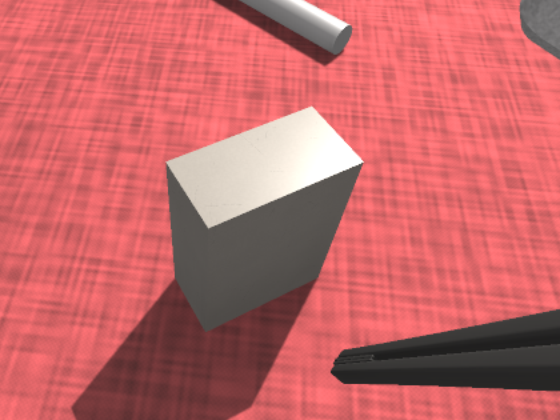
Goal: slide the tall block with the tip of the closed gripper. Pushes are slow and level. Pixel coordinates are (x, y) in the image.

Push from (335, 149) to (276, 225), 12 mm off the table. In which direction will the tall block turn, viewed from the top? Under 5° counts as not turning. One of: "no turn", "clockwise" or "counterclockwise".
no turn

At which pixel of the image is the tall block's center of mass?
(254, 229)
